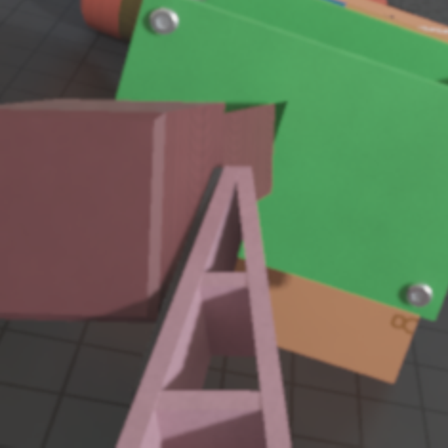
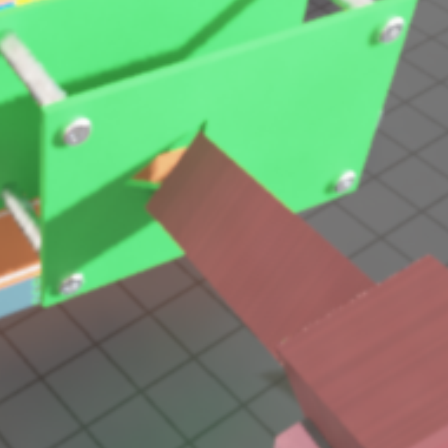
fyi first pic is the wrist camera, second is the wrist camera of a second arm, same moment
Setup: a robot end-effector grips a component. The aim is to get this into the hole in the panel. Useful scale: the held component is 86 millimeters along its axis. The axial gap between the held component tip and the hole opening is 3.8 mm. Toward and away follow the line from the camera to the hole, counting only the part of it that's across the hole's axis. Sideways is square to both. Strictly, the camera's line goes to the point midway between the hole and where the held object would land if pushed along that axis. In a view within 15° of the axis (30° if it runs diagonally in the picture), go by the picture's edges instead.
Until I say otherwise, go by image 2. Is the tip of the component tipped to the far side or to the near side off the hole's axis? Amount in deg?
18° to the far side

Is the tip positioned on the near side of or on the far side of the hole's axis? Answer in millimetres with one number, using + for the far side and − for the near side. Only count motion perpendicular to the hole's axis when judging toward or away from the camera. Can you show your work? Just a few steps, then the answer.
Image 2: tip at [191, 179], hole at [175, 166]
Image 1: tip at [247, 147], hole at [247, 134]
Let g be the gap along the axis, d the offset away from image 2's camera, and s the offset to the right in image 2
s ≈ 0.6 mm
In image 2 it looks 4.0 mm out along the axis: 0.81 g + 0.59 d = 4.0
In image 1 it looks 1.4 mm across the axis (right is positive): 0.72 d + 0.7 s = 1.4
Solving: g = 3.9 mm, d = 1.4 mm
Answer: 1.4

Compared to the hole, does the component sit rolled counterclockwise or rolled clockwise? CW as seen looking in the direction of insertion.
counterclockwise

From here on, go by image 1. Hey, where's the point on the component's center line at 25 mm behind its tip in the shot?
[211, 160]

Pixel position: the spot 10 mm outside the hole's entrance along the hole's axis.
[236, 153]

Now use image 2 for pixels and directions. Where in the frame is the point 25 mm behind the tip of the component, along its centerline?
[253, 241]

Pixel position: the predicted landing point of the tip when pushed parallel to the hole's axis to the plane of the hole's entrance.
[180, 167]

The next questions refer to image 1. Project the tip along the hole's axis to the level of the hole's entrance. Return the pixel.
[252, 139]

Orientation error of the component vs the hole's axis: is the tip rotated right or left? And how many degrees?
10° right

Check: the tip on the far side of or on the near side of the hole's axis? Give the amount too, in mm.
0.6 mm to the far side
